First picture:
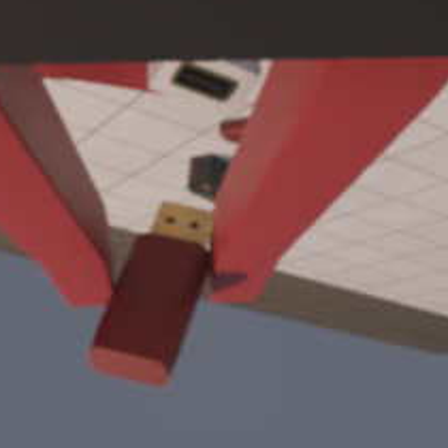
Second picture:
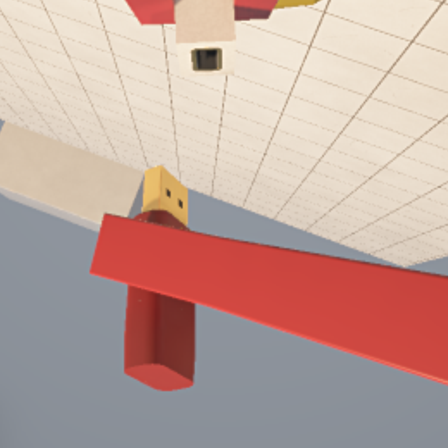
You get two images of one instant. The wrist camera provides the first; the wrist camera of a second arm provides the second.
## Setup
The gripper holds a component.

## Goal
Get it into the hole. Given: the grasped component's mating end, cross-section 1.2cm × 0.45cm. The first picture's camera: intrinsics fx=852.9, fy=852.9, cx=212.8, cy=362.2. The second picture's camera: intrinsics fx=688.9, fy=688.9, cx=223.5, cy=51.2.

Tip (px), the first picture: (189, 212)
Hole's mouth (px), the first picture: (205, 82)
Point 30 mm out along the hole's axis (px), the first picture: (212, 186)
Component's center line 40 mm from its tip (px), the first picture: (133, 354)
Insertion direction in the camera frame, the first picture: [-0.06, -0.88, 0.48]
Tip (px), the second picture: (166, 179)
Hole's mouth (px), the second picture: (206, 59)
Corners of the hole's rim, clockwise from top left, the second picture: (195, 50), (217, 49), (217, 68), (197, 70)
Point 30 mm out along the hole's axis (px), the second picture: (212, 180)
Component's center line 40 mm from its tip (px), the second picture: (160, 360)
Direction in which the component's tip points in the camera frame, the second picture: [-0.03, -0.73, 0.68]
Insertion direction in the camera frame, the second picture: [-0.06, -0.92, 0.39]
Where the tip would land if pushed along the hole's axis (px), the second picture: (164, 61)
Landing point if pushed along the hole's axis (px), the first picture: (183, 113)

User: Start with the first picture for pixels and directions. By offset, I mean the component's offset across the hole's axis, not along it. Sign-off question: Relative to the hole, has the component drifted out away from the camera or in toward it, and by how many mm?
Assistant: Out away from the camera, 9 mm

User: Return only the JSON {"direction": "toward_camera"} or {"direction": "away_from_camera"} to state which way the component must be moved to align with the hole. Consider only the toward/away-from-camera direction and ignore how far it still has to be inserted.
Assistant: {"direction": "toward_camera"}

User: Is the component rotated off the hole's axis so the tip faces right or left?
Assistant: Right

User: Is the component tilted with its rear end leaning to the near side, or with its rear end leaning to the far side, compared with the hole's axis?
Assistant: Near side

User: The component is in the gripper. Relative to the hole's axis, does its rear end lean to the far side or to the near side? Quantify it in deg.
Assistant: Near side, 9°

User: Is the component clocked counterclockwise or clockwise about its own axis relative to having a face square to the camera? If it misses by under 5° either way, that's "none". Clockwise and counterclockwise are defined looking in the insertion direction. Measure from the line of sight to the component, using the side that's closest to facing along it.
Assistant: Counterclockwise

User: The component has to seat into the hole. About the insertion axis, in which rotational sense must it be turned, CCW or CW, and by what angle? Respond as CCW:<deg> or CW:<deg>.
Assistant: CW:27

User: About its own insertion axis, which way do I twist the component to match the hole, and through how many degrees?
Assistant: Clockwise, through 27 degrees.

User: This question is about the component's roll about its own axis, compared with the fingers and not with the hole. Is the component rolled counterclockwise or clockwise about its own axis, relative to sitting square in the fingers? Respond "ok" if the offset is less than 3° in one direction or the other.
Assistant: ok
